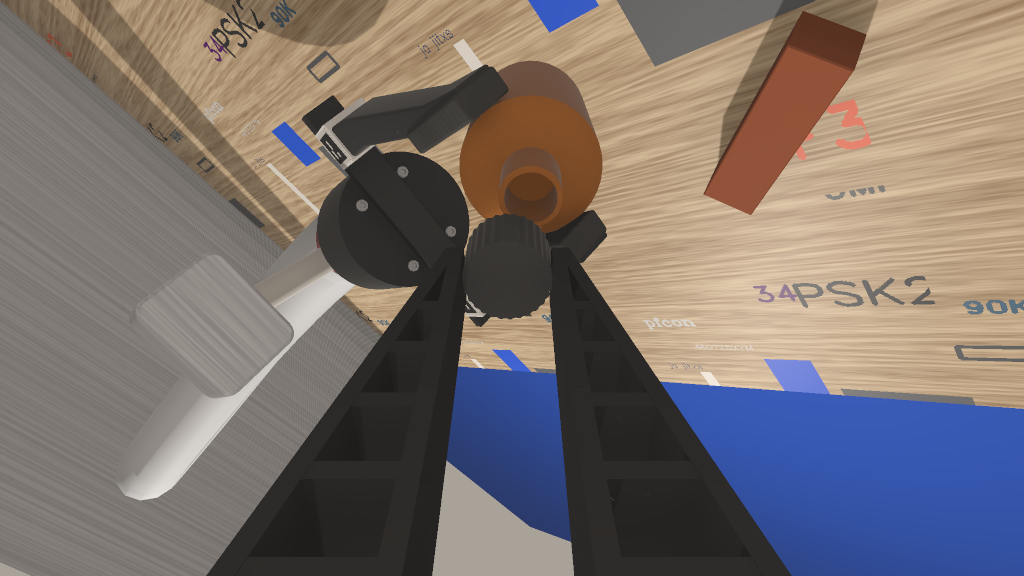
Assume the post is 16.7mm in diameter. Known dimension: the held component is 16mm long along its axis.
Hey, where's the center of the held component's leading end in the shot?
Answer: (508, 251)
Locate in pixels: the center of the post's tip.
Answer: (530, 198)
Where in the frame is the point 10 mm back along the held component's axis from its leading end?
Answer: (507, 269)
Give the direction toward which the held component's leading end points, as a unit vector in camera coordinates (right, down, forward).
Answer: [0.00, -0.51, 0.86]
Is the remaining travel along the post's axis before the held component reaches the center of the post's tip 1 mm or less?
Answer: Yes
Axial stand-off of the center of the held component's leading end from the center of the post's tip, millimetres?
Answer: 0.4 mm
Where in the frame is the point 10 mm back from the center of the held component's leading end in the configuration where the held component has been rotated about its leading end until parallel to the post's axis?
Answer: (506, 269)
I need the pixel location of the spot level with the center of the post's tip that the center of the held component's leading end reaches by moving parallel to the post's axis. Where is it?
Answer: (508, 251)
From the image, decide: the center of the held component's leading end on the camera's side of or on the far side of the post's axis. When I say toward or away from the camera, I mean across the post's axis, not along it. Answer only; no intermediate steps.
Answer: Far side
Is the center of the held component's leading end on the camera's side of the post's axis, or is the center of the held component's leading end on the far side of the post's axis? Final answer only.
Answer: Far side
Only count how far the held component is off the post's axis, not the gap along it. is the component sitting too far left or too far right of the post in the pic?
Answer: too far left
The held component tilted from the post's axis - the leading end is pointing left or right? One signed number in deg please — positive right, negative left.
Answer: -1
